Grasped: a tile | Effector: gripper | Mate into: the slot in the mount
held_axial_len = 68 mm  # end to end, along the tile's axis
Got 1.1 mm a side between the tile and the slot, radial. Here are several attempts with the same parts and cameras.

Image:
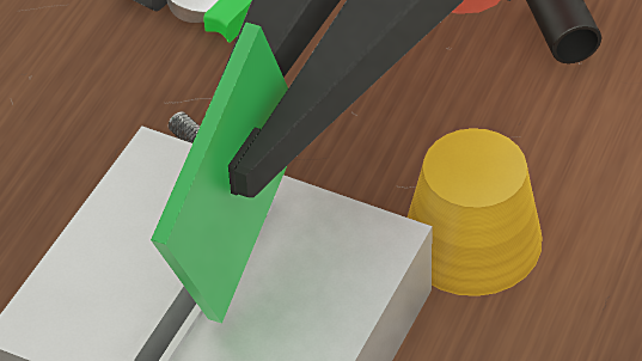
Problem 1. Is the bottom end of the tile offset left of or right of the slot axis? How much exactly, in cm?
1.80 cm right
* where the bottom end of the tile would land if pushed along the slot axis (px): (259, 243)
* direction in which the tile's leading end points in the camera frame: [0.06, 0.43, 0.90]

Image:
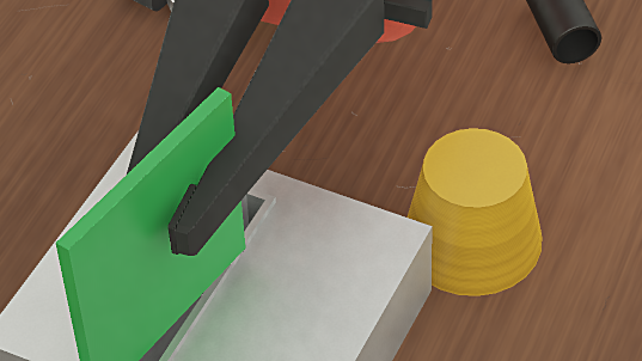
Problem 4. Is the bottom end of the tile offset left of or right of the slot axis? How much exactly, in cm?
1.10 cm left
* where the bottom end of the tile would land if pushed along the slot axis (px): (169, 324)
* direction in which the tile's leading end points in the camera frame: [-0.06, 0.70, 0.71]

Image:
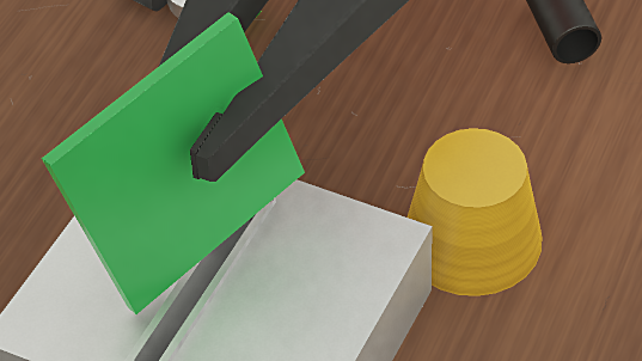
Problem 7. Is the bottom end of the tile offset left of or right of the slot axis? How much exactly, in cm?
0.61 cm right
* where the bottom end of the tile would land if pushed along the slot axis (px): (219, 251)
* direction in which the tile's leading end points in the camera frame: [0.18, 0.68, 0.71]

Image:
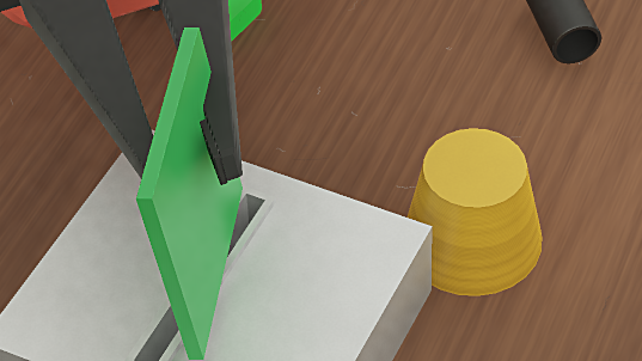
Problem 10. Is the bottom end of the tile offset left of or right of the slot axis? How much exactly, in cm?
0.46 cm right
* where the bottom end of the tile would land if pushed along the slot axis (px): (217, 273)
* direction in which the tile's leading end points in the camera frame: [0.07, 0.73, 0.68]

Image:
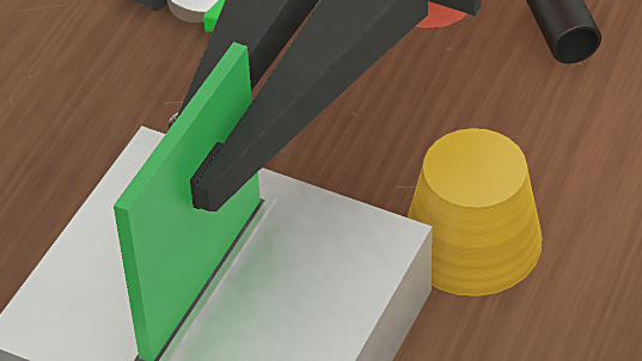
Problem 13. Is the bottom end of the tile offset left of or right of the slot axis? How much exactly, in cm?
0.00 cm
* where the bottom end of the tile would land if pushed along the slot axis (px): (201, 277)
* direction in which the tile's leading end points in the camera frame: [-0.06, 0.70, 0.71]

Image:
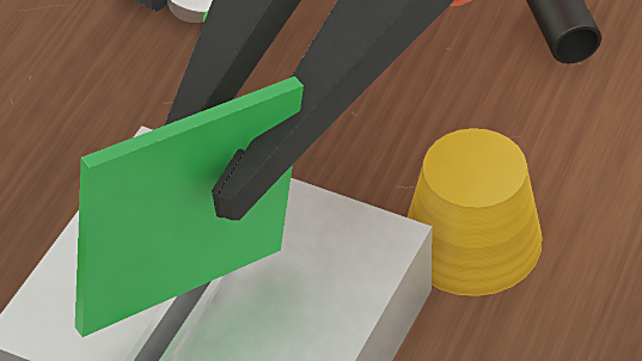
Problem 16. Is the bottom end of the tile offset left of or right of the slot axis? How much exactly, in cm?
0.64 cm left
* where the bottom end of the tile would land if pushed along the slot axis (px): (183, 305)
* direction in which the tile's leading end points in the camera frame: [-0.19, 0.74, 0.64]

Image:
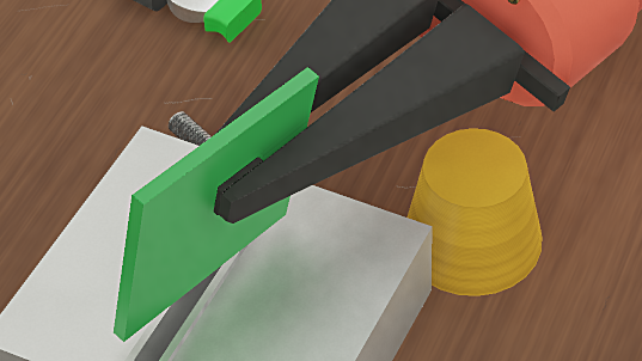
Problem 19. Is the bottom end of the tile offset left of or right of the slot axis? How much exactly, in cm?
0.03 cm right
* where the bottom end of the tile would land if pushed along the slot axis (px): (203, 284)
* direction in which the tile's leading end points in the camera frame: [-0.24, 0.63, 0.73]

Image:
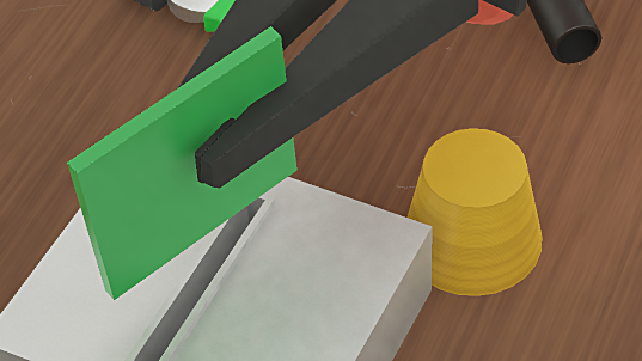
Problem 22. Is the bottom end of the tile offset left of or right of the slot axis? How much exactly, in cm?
0.21 cm right
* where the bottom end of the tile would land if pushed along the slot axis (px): (208, 268)
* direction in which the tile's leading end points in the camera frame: [-0.05, 0.59, 0.81]
